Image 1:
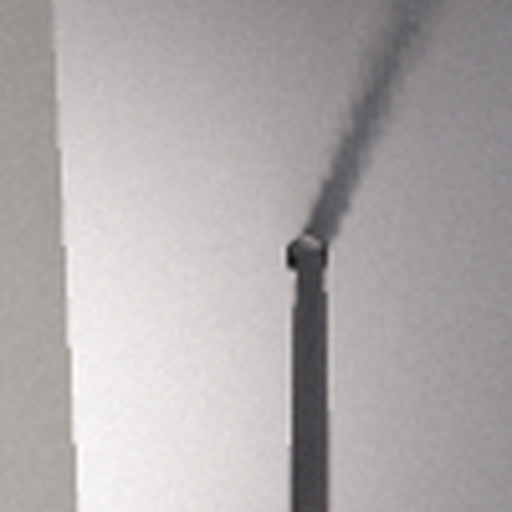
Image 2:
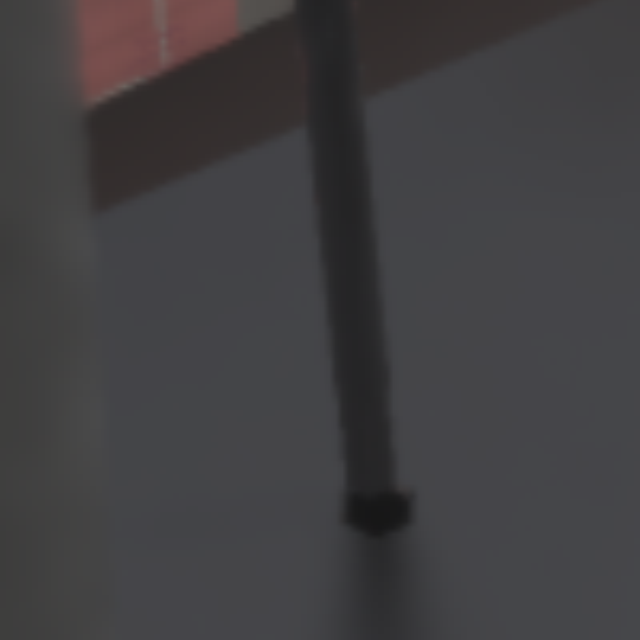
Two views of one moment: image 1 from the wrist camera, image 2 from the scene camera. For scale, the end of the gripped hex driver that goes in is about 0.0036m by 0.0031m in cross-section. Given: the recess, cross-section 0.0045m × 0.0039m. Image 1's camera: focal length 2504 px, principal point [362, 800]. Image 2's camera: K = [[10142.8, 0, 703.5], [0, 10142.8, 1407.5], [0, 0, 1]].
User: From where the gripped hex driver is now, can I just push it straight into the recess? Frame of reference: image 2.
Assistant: Yes. It's lined up and straight, so slide it straight in.
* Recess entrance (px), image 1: [307, 256]
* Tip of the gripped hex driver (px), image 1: [310, 264]
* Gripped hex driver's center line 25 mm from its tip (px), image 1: [310, 351]
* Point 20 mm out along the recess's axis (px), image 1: [307, 325]
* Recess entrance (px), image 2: [377, 506]
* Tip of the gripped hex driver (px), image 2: [372, 477]
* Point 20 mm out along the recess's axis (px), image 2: [359, 312]
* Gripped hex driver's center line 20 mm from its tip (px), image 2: [352, 283]
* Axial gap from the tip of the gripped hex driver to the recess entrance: 3 mm
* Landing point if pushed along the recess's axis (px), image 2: [374, 503]
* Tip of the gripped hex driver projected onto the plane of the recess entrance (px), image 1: [310, 255]

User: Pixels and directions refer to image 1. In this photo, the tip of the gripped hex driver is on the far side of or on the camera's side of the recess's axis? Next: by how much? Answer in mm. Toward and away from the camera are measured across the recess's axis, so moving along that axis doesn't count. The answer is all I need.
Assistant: 0 mm
